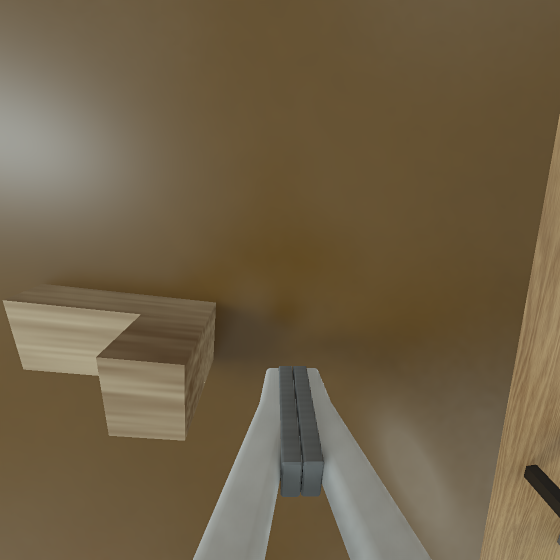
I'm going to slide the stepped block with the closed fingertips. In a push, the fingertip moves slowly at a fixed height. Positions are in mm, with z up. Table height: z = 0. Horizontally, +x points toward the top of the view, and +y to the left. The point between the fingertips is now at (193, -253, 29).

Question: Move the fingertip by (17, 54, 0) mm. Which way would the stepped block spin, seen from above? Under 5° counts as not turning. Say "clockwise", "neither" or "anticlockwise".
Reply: anticlockwise
